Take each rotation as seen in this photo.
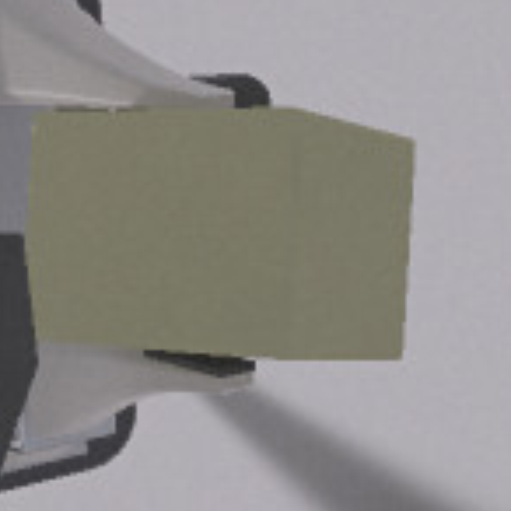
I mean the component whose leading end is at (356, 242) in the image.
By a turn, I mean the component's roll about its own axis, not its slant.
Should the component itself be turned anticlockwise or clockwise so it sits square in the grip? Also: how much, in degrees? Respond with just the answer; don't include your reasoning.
Anticlockwise, 13 degrees
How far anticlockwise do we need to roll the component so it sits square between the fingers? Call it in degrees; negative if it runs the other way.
13
